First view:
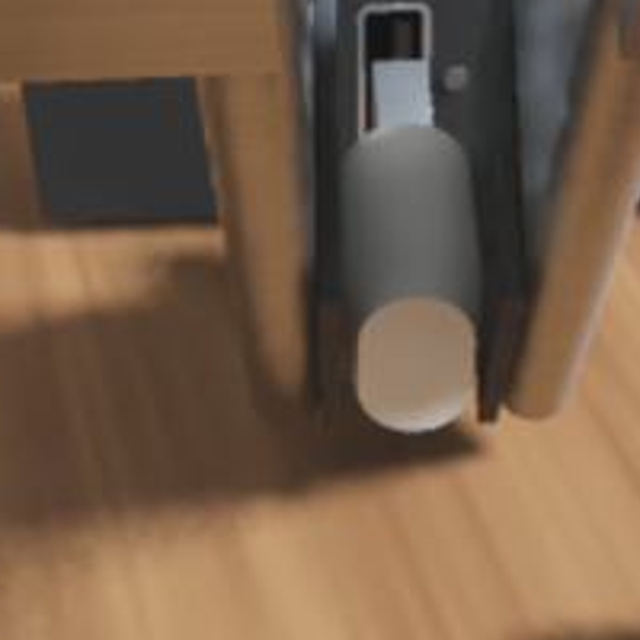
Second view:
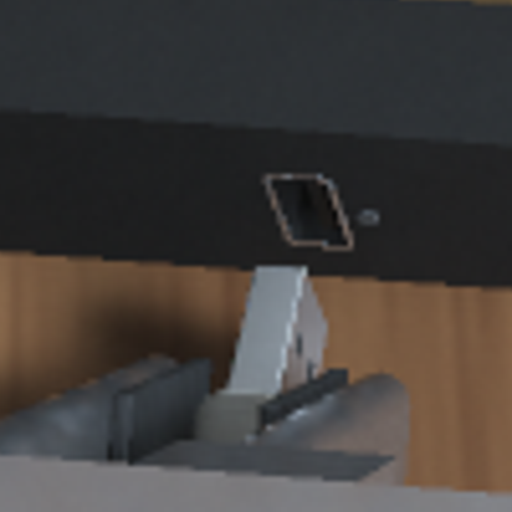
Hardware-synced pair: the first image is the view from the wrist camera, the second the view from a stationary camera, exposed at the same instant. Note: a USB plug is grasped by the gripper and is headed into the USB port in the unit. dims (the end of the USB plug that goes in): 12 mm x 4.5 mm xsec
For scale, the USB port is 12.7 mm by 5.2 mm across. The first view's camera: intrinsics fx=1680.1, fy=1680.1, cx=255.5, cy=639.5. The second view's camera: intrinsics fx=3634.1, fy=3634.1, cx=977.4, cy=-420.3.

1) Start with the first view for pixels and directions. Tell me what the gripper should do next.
It's lined up and straight, so slide it straight in.
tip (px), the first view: (398, 126)
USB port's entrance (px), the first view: (393, 79)
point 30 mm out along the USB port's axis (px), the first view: (406, 272)
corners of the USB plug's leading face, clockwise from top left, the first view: (371, 60), (426, 58), (423, 188), (372, 190)
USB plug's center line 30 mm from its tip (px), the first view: (413, 338)
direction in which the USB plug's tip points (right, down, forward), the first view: [0.02, -0.72, 0.69]
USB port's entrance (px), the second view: (309, 211)
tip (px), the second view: (292, 295)
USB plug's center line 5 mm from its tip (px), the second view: (280, 348)
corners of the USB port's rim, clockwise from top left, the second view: (267, 176), (325, 180), (349, 246), (293, 241)
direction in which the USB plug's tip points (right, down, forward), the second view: [0.09, -0.80, 0.59]
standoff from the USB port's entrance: 8.1 mm
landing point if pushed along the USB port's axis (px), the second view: (310, 212)
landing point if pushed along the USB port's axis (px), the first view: (395, 79)
